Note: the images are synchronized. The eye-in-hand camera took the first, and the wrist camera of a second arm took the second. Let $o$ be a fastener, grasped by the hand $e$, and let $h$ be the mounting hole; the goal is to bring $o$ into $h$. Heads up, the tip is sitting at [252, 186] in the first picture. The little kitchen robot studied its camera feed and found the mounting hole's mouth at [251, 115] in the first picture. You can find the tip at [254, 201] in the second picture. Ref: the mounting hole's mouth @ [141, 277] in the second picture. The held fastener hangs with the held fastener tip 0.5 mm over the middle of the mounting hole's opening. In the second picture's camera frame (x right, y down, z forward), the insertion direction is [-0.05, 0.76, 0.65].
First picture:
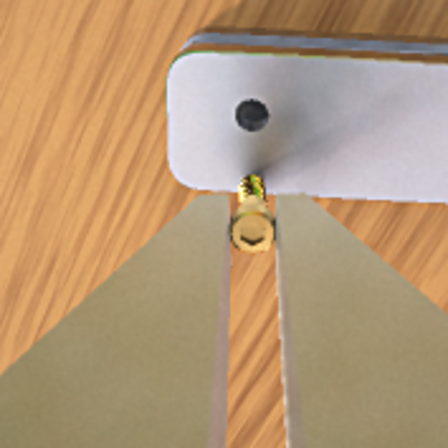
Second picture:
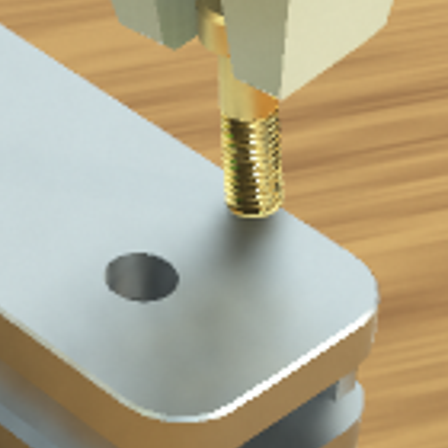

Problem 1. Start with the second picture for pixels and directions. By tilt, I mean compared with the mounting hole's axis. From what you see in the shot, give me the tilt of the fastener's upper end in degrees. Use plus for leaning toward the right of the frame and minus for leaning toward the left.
-8°
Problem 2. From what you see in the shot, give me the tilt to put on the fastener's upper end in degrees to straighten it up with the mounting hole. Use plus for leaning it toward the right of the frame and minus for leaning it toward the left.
8°
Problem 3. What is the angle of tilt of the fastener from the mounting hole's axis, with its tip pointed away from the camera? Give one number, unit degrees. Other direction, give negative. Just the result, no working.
-1
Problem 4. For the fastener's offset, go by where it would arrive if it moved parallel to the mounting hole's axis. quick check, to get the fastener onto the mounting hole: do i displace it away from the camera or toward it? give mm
toward the camera, 13 mm
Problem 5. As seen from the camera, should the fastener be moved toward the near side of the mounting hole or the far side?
near
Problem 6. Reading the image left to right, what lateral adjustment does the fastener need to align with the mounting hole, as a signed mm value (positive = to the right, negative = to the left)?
-11 mm
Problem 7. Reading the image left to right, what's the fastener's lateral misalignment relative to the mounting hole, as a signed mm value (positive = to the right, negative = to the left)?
+11 mm
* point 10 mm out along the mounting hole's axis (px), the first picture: [246, 132]
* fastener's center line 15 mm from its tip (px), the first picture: [252, 213]
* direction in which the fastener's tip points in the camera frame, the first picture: [-0.02, -0.29, 0.96]
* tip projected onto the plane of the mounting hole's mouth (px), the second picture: [253, 205]
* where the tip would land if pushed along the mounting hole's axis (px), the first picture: [252, 185]
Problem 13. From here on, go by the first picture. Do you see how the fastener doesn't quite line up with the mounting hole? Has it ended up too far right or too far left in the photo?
It's ended up too far right.
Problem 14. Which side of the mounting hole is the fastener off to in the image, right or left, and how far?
Right, 4 mm
